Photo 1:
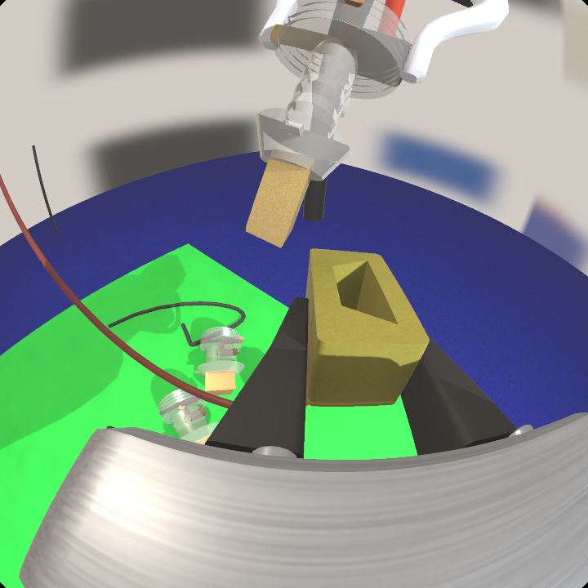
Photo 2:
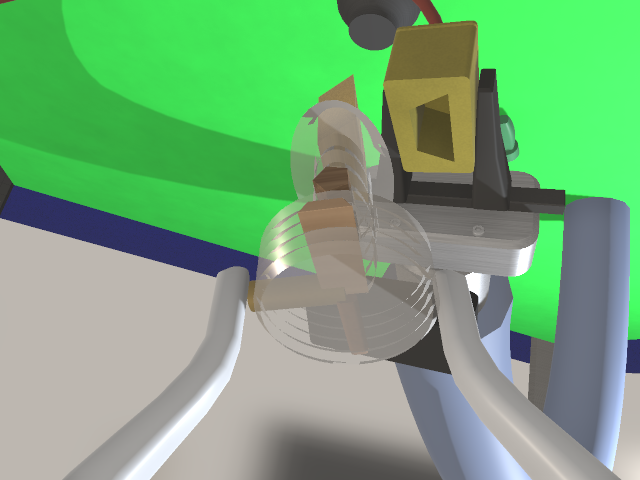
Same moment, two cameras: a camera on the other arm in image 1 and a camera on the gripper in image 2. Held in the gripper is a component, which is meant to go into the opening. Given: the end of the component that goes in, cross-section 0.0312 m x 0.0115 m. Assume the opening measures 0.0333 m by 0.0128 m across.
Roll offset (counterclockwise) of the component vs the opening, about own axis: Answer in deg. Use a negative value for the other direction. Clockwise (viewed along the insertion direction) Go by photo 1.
-5
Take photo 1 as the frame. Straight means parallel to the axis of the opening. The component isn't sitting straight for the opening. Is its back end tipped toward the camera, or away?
Away
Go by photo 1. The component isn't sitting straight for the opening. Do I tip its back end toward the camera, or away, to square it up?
Toward
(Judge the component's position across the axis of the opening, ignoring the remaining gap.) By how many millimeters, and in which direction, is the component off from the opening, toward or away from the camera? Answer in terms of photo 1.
12.9 mm away from the camera
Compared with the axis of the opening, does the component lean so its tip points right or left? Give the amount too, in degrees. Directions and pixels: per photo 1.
15° left
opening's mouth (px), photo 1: [358, 284]
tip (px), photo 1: [269, 233]
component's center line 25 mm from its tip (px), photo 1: [297, 157]
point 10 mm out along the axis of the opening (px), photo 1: [365, 251]
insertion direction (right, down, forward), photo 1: [-0.06, 0.83, 0.55]
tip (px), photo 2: [341, 118]
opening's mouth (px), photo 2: [432, 131]
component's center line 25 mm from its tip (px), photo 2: [343, 169]
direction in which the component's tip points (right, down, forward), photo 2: [0.02, -0.75, 0.66]
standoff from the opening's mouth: 7.6 mm
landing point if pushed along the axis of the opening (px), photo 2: [346, 101]
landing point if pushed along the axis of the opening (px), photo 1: [269, 255]
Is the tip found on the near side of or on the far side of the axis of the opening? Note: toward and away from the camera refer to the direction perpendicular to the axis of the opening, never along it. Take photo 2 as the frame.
near side
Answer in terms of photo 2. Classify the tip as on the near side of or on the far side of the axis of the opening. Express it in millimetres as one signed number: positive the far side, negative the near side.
-6.0
